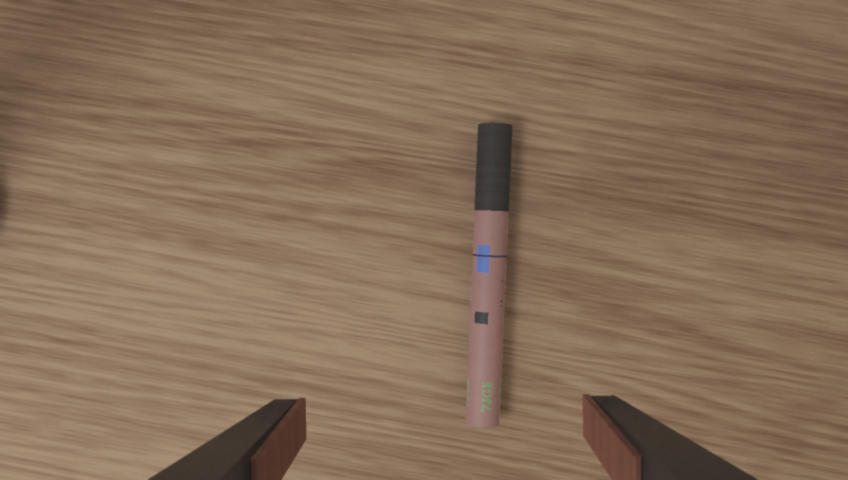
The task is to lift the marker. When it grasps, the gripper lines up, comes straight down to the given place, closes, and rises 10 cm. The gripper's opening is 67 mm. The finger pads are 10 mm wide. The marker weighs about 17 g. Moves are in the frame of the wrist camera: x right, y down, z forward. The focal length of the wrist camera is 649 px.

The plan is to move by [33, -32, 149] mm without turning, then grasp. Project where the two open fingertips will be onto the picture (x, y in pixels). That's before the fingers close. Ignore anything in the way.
[433, 265] and [575, 262]

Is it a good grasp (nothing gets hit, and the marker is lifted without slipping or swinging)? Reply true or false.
true
